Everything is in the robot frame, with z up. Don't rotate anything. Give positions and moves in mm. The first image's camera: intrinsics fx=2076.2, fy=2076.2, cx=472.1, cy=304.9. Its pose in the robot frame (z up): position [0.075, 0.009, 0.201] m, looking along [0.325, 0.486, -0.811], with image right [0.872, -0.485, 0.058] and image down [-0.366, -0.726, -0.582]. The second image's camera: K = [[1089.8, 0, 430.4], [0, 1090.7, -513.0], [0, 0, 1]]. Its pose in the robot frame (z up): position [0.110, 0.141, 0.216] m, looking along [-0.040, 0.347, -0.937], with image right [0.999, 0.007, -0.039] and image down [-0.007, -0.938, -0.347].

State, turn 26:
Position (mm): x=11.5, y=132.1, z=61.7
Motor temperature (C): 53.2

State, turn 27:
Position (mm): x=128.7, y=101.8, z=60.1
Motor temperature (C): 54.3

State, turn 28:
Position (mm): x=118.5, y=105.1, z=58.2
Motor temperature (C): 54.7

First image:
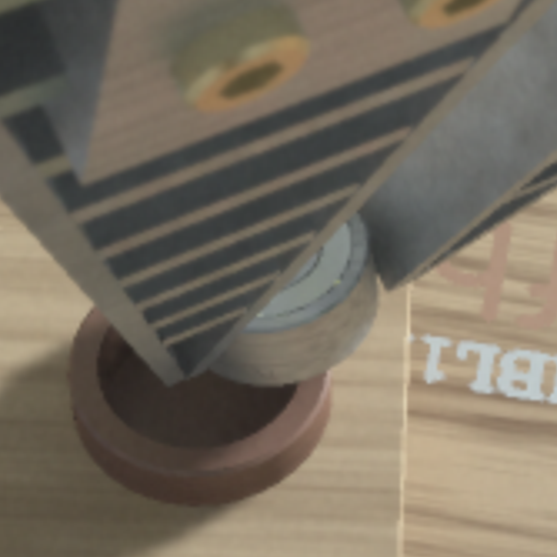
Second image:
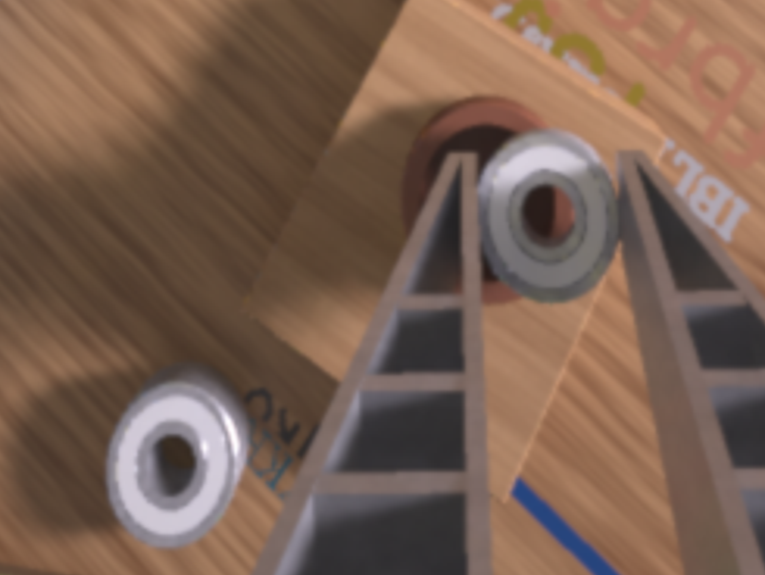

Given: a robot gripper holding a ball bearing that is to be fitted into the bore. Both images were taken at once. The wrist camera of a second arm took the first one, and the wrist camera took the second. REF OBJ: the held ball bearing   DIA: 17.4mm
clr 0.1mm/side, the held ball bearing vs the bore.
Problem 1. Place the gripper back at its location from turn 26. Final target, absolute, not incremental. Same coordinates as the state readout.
x=11.5, y=132.1, z=61.7
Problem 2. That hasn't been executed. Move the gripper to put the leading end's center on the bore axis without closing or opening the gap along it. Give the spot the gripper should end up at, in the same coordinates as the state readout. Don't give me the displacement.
x=110.8, y=104.8, z=58.2
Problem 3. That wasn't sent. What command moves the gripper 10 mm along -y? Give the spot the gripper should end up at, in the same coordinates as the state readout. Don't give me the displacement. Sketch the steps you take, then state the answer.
Now at x=118.5, y=105.1, z=58.2
Move by x=0.0, y=-10.0, z=0.0
x: 118.5 + 0.0 = 118.5
y: 105.1 - 10.0 = 95.1
z: 58.2 + 0.0 = 58.2
Answer: x=118.5, y=95.1, z=58.2
